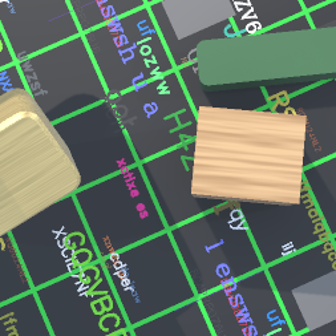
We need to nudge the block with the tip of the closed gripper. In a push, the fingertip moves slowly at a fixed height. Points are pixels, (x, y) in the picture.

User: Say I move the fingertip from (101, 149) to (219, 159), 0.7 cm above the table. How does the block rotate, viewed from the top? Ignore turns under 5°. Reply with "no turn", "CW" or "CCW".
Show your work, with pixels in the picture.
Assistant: In the picture, it goes mostly right.
The center of mass is at (246, 159).
The push's line passes through the center of mass.
Pushing right, through the center of mass, slides it with almost no turn.
Answer: no turn
